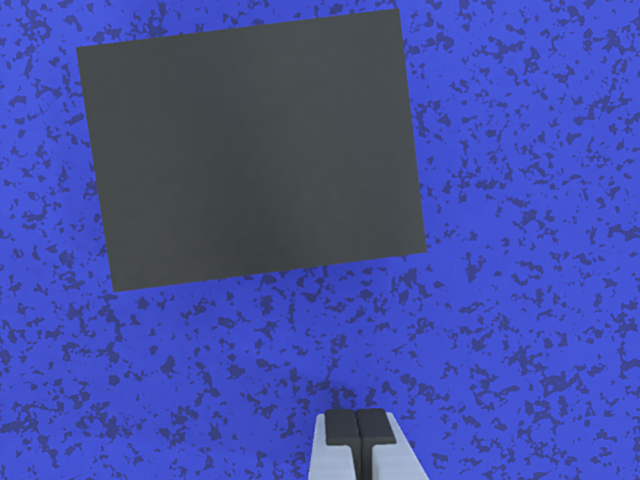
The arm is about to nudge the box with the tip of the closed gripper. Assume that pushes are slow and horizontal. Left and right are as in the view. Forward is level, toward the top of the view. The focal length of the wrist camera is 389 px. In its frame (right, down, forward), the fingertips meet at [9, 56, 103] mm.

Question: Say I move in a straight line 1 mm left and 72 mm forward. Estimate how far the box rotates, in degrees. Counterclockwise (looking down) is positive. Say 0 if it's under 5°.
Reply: 33

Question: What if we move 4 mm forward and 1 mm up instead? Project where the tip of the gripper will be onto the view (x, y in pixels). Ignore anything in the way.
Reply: [355, 438]
